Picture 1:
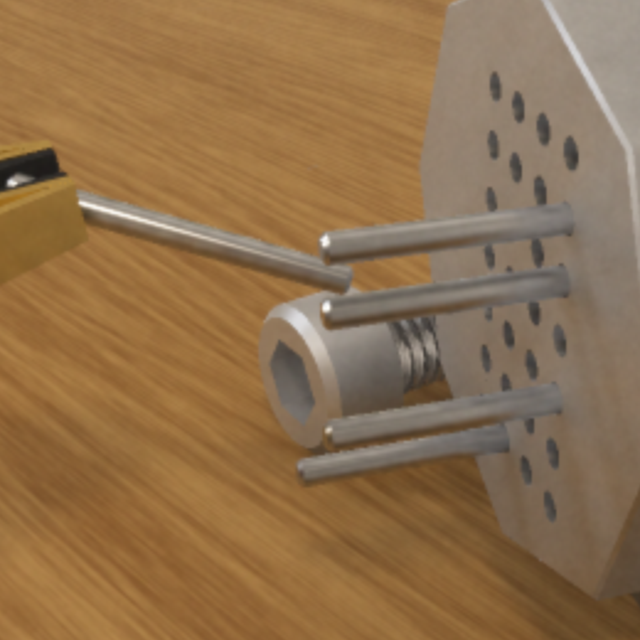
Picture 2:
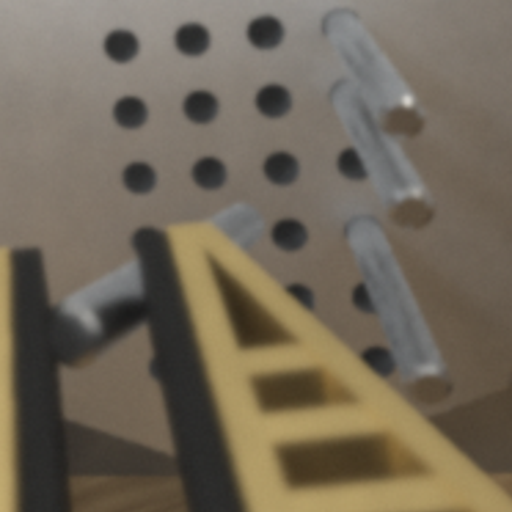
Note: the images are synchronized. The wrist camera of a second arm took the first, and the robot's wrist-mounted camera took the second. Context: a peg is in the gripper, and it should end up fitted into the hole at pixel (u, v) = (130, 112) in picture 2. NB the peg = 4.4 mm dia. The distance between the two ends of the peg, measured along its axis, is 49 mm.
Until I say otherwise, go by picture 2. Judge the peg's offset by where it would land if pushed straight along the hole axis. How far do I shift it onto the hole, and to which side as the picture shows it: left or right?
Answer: 12.6 mm to the left

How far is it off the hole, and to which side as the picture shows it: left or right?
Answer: 12.6 mm to the right

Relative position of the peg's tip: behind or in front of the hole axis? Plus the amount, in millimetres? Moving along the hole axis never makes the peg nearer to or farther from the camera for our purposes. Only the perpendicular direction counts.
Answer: behind, 3.4 mm

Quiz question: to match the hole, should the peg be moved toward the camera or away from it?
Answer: Toward it

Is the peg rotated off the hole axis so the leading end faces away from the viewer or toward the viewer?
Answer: away

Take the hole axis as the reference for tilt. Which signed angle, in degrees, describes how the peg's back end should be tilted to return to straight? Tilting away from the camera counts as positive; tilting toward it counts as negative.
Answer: +17°

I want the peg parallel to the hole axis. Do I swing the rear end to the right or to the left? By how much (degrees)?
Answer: right, 17°

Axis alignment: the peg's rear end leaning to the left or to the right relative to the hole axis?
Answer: left
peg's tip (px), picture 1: (350,281)
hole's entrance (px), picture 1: (491,201)
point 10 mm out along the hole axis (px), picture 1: (430,208)
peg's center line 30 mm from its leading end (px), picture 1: (144,224)
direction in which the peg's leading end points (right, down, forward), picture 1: [0.95, 0.28, 0.14]
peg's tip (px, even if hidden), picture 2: (245,223)
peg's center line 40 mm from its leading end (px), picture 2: (116,306)
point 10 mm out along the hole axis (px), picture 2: (128,140)
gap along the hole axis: 26.0 mm
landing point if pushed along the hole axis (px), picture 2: (228,134)
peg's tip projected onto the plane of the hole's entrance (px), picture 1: (519,259)
